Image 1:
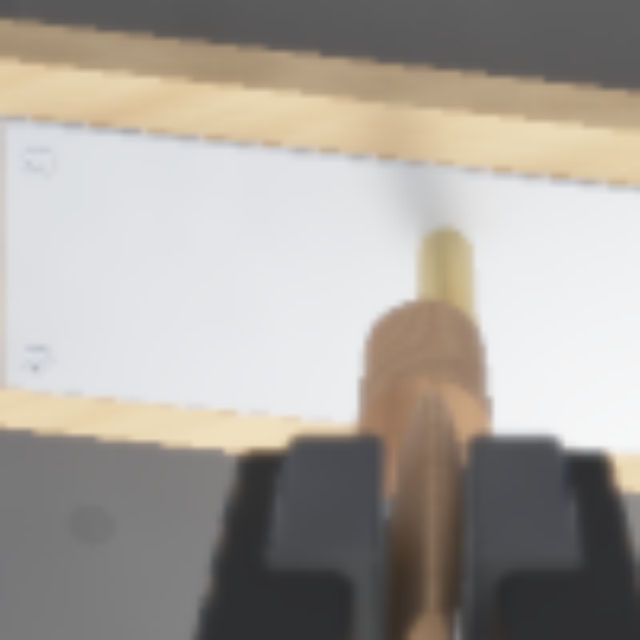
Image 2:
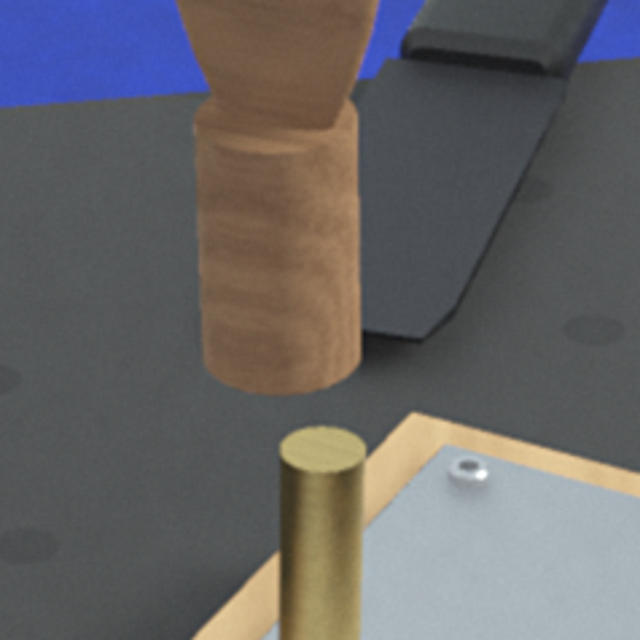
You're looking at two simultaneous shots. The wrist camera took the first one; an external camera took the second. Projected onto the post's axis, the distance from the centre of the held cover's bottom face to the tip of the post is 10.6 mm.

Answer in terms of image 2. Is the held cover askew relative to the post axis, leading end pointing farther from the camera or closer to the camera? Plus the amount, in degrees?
Closer, 1°
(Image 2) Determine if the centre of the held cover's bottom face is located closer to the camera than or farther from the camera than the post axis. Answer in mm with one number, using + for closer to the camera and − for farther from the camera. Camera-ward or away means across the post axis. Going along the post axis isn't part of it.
2
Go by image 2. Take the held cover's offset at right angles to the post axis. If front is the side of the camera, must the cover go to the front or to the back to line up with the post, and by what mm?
To the back, 2 mm.
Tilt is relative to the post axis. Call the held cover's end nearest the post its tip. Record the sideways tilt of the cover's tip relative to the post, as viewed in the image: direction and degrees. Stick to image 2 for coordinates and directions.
Right, 2°
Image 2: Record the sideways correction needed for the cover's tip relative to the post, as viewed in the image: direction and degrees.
Left, 2°
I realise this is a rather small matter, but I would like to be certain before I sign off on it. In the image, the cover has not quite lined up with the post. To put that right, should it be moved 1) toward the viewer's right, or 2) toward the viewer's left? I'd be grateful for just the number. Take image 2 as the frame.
1
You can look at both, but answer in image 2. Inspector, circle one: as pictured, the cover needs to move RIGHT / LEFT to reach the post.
Right
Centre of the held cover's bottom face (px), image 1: [424, 356]
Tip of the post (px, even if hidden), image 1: [448, 345]
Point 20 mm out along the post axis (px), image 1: [450, 417]
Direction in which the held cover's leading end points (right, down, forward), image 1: [0.00, -0.43, 0.90]
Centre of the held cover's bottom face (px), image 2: [281, 357]
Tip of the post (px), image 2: [323, 449]
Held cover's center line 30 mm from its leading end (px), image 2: [273, 54]
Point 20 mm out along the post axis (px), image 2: [326, 258]
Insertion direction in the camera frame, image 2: [0.05, 0.86, 0.51]
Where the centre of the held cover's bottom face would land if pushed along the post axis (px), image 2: [280, 457]
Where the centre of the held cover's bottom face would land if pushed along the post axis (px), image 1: [424, 321]
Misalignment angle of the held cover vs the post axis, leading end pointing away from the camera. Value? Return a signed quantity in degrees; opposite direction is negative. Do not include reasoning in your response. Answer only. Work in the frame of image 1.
2
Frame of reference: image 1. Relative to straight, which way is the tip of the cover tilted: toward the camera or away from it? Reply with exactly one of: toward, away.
away
